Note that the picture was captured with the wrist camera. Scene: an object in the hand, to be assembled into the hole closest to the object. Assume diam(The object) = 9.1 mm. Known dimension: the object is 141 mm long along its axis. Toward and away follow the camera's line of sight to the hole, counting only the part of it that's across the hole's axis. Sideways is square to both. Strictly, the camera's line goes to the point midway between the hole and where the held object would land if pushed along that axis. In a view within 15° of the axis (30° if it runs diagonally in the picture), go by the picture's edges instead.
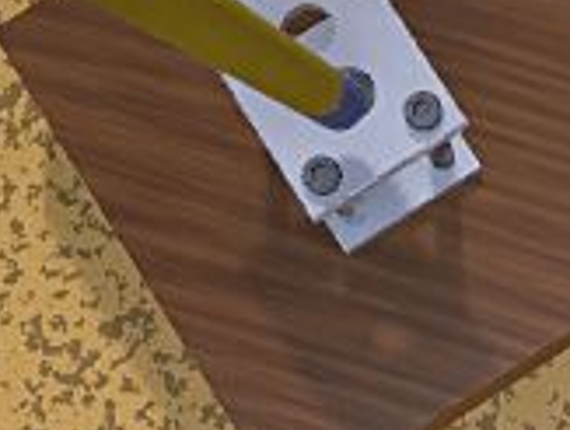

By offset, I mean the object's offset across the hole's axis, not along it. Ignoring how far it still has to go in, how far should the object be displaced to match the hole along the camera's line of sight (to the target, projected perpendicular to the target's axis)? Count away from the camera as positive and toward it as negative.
+4 mm
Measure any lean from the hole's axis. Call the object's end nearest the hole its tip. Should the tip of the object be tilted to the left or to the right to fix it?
The tip should be tilted to the left.
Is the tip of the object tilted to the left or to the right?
The tip is tilted to the right.
